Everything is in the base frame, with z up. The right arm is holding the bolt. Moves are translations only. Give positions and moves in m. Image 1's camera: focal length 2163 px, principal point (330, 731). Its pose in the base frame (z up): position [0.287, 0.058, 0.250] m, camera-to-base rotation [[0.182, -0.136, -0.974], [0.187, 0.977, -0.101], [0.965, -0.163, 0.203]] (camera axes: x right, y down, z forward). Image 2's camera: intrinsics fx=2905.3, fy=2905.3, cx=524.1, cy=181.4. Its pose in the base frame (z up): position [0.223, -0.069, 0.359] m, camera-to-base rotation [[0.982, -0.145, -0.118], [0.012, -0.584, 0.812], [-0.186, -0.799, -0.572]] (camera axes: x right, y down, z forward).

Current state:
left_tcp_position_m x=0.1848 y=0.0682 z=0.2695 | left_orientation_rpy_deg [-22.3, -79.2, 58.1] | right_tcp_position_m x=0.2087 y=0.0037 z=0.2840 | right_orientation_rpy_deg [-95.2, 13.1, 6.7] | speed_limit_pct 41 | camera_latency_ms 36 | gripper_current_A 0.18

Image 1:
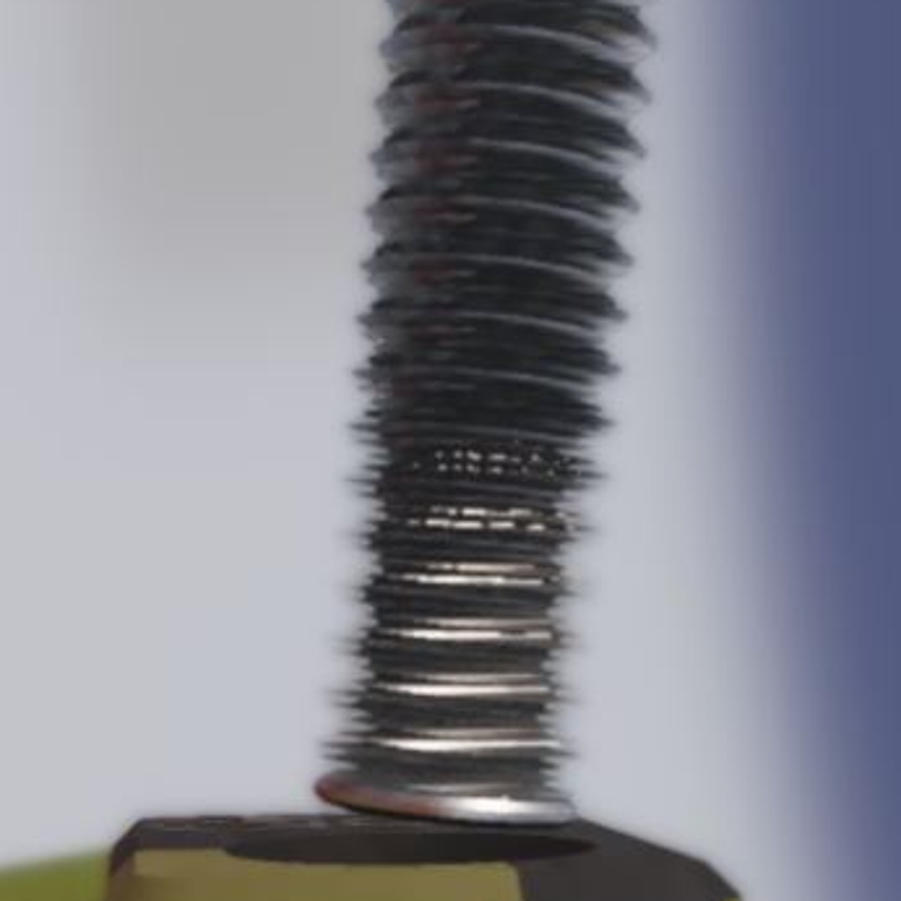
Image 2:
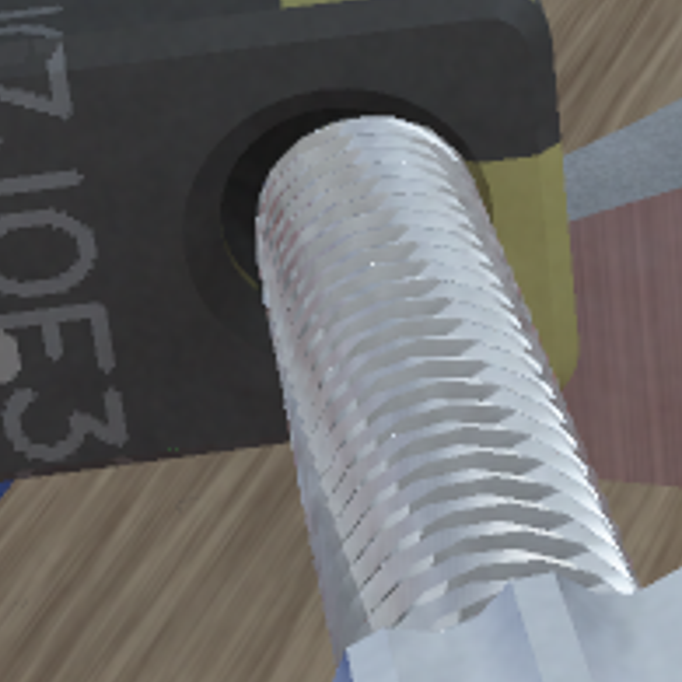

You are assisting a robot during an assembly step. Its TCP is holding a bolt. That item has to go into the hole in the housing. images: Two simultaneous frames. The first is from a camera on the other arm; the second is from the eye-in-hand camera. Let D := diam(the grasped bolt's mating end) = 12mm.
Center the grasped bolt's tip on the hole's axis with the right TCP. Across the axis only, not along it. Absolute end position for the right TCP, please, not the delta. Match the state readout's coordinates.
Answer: x=0.2072 y=0.0033 z=0.2828

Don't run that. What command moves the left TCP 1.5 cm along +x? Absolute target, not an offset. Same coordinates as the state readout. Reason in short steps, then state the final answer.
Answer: Now at x=0.1848 y=0.0682 z=0.2695
Move by x=0.0150 y=0.0000 z=0.0000
x: 0.1848 + 0.0150 = 0.1998
y: 0.0682 + 0.0000 = 0.0682
z: 0.2695 + 0.0000 = 0.2695
=> x=0.1998 y=0.0682 z=0.2695
